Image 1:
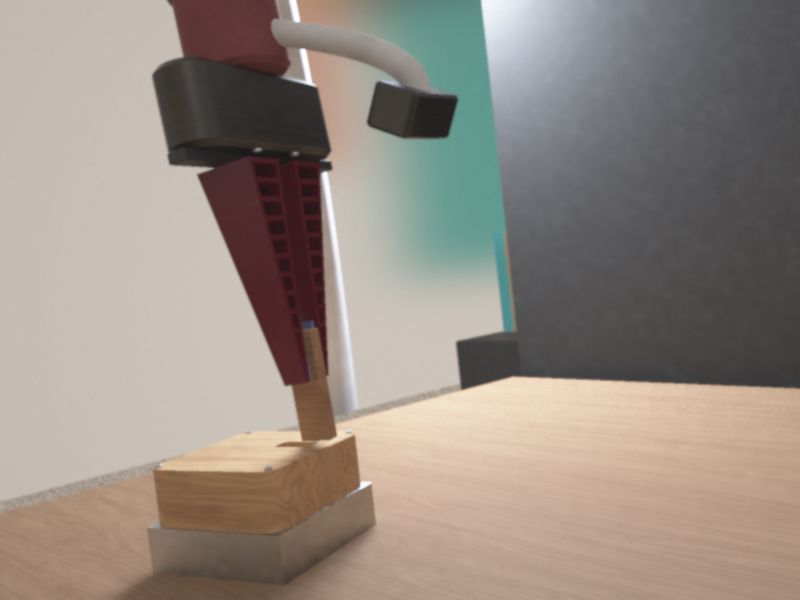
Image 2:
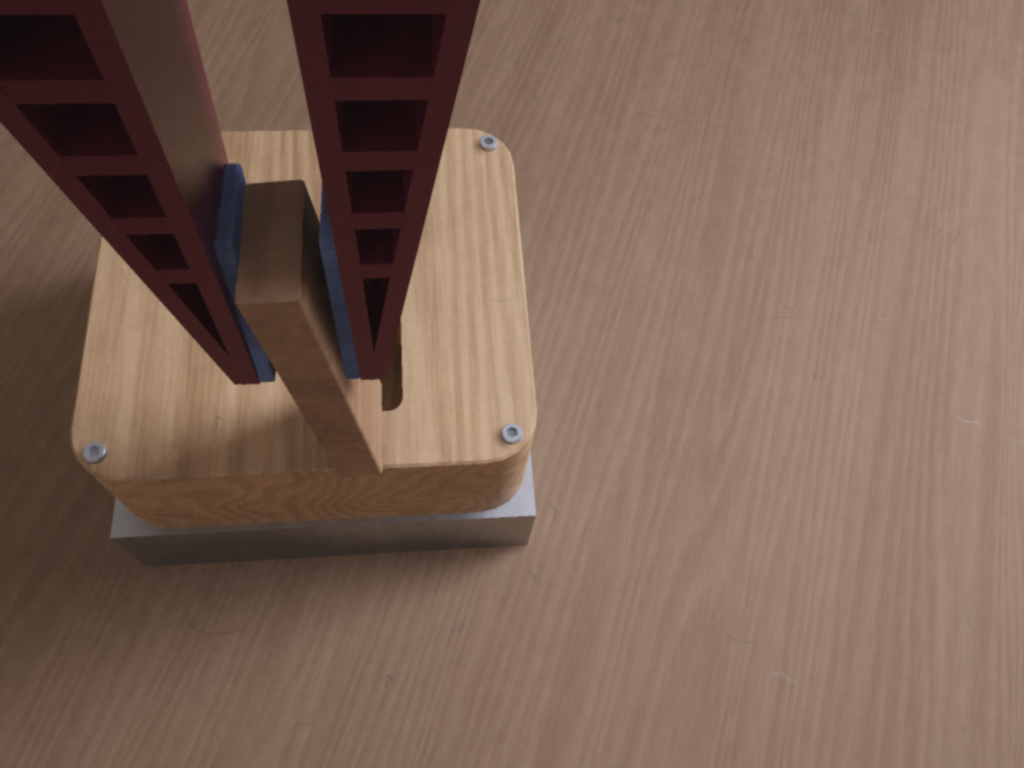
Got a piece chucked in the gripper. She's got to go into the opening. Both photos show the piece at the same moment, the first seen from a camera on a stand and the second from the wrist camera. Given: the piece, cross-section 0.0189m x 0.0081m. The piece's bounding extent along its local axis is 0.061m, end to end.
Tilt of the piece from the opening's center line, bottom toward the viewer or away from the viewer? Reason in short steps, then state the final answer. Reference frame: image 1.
If it were straight, the piece would be seen about 79° from end-on
It's seen about 75° from end-on
Its top leans 79 - 75 = 4° toward the viewer, so its bottom points away from the viewer
Answer: Away
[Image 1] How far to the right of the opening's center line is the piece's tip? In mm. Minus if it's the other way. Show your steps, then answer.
Bottom at (319, 438), opening at (296, 444)
Gap along the axis ≈ 3.7 mm
Pushed straight in, it lands at (320, 445)
Its miss has a component of 23.5 px to the right
Scale that way ≈ 1.82 px/mm
Offset = 23.5 / 1.82 = 12.9 mm
Answer: 12.9
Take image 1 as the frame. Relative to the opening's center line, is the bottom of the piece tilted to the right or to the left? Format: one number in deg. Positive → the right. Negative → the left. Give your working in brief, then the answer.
Bottom at (319, 438)
30 mm back along its center line: (309, 385)
If it were straight, that would be at (313, 384)
The difference has a component of 3.7 px to the left
At about 1.85 px/mm, that's 3.7 / 1.85 = 2.0 mm
Its top leans asin(2.0 / 30) = 4° that way, so its bottom points to the right
Answer: 4
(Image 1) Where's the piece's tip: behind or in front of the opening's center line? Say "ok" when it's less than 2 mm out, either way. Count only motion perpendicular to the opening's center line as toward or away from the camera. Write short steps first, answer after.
Image 1: bottom at (319, 438), opening at (296, 444)
Image 2: bottom at (360, 429), opening at (370, 358)
Let g be the gap along the axis, d the offset away from image 1's camera, and s the offset to the right in image 1
s ≈ 12.9 mm
In image 1 it looks 1.4 mm out along the axis: 0.98 g + 0.2 d = 1.4
In image 2 it looks -4.1 mm across the axis (right is positive): 0.89 d + 0.45 s = -4.1
Solving: g = 3.7 mm, d = -11.1 mm
Answer: In front
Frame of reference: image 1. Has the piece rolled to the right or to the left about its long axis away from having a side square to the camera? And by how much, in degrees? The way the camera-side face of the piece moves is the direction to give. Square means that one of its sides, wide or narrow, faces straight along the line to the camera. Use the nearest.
Left, 35°
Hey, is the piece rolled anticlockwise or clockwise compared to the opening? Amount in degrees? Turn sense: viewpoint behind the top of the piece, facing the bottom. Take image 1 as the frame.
0°
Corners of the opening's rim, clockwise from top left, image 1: (273, 447), (286, 441), (320, 441), (307, 447)
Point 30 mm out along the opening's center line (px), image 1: (290, 391)
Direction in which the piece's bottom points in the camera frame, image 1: [0.17, 0.98, 0.13]
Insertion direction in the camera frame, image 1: [0.11, 0.99, 0.05]
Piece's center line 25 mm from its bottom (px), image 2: (331, 368)
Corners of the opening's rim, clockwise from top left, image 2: (339, 309), (400, 307), (403, 410), (338, 413)
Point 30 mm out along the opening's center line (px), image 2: (356, 277)
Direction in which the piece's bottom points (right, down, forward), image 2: [0.03, 0.44, 0.90]
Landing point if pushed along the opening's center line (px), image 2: (362, 436)
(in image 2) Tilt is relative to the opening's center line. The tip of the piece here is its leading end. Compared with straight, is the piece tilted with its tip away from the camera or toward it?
It's tilted with its tip toward the camera.
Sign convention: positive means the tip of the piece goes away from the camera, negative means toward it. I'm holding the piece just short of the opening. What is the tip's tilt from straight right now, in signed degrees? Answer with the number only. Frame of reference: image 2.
-2
